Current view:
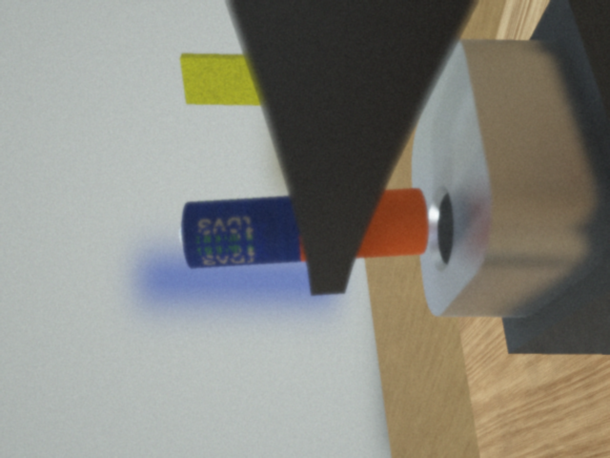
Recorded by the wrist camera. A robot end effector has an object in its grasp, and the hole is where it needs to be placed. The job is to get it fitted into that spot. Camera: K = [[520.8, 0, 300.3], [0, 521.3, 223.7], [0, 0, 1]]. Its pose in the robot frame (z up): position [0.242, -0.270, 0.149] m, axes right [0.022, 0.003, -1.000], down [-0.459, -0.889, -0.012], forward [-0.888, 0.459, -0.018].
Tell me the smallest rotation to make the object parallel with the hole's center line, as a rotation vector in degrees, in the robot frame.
[-3, 3, 0]

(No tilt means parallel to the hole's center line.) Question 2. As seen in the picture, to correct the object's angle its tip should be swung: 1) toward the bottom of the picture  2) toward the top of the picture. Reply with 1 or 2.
1

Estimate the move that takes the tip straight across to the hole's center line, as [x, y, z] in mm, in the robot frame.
[-1.0, -1.3, 0.0]

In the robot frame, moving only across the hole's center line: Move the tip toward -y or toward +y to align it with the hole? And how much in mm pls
1 mm -y

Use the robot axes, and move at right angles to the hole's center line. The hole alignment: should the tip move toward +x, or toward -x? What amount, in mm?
1 mm -x

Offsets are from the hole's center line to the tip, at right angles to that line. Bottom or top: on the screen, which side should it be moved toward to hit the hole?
bottom

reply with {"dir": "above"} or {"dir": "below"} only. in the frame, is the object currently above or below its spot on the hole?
{"dir": "above"}

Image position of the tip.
(421, 221)

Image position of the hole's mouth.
(440, 228)

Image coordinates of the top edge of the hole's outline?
(440, 192)

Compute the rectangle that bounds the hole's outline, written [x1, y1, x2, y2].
[430, 193, 451, 264]

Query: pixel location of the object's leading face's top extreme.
(419, 187)

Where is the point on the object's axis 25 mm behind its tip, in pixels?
(304, 228)

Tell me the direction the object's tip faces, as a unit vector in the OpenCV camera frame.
[1.00, -0.06, 0.01]

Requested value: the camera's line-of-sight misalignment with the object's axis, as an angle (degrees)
77

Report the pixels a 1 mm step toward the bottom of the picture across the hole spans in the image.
4.7

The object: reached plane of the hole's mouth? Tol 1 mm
No

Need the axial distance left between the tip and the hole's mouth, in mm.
4

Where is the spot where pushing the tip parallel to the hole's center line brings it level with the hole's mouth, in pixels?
(440, 221)

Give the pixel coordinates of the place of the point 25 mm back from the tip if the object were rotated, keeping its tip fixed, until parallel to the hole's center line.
(304, 219)
